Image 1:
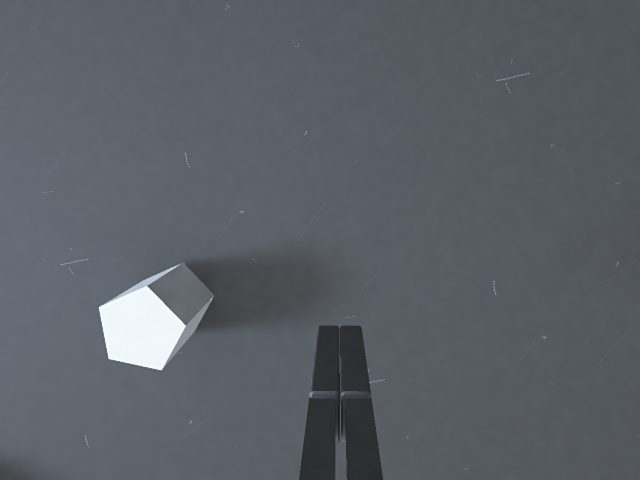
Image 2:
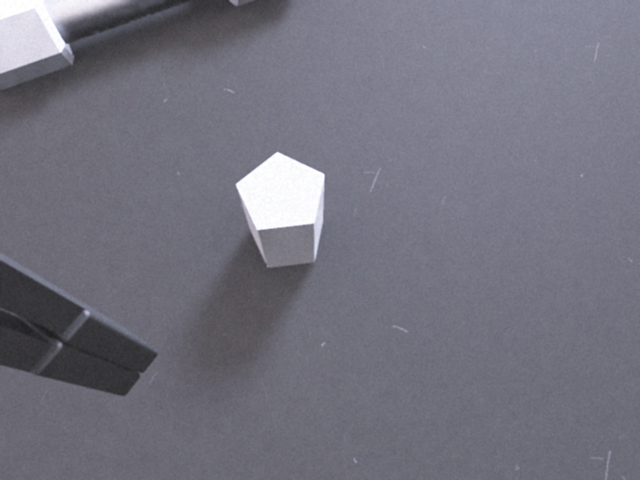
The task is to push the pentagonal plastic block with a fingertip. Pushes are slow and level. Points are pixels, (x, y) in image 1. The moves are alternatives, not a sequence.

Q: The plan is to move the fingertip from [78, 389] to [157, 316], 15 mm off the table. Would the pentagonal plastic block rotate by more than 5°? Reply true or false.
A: false

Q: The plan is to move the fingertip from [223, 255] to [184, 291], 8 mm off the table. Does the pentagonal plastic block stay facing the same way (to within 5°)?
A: Yes
